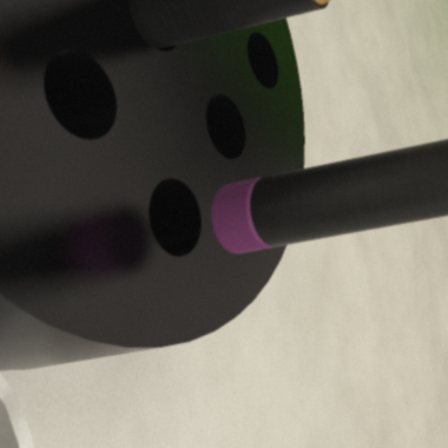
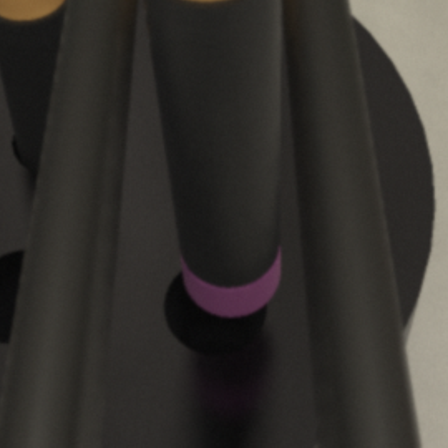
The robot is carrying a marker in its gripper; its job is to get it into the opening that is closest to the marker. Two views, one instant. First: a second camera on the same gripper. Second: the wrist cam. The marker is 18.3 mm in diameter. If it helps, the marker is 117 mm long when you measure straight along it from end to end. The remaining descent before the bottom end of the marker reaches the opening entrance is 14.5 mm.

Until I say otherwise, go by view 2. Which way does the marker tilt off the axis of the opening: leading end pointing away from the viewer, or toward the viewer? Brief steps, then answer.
Leading end at (231, 272)
50 mm back along its center line: (220, 110)
If it were straight, that would be at (232, 98)
The difference has a component of 11.3 px toward the viewer
At about 5.09 px/mm, that's 11.3 / 5.09 = 2.2 mm
Its rear end leans asin(2.2 / 50) = 3° that way, so its leading end points away from the viewer
Final answer: away
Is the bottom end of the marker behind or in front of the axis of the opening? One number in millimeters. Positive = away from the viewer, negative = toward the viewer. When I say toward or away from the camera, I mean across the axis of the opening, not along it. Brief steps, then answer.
View 2: leading end at (231, 272), opening at (215, 304)
View 1: leading end at (231, 219), opening at (176, 217)
Let g be the gap along the axis, d the offset away from view 2's camera, and s the offset to the right in view 2
s ≈ 3.2 mm
In view 2 it looks 5.7 mm out along the axis: 0.48 g + 0.88 d - 0.02 s = 5.7
In view 1 it looks 12.5 mm out along the axis: 0.81 g + 0.44 d + 0.38 s = 12.5
Solving: g = 14.7 mm, d = -1.5 mm
Final answer: -1.5
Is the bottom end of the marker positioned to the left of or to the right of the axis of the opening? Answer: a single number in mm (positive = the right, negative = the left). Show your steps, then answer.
Leading end at (231, 272), opening at (215, 304)
Gap along the axis ≈ 14.5 mm
Pushed straight in, it lands at (231, 310)
Its miss has a component of 16.2 px to the right
Scale that way ≈ 5.01 px/mm
Offset = 16.2 / 5.01 = 3.2 mm
Final answer: +3.2
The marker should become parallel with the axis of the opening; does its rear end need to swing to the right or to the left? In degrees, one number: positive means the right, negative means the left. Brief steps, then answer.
Leading end at (231, 272)
50 mm back along its center line: (220, 110)
If it were straight, that would be at (232, 98)
The difference has a component of 12.7 px to the left
At about 6.57 px/mm, that's 12.7 / 6.57 = 1.9 mm
Its rear end leans asin(1.9 / 50) = 2° that way, so its leading end points to the right
Final answer: +2
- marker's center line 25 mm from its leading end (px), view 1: (318, 202)
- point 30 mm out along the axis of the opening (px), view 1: (282, 196)
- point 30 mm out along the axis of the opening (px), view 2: (213, 219)
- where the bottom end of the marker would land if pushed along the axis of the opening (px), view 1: (181, 228)
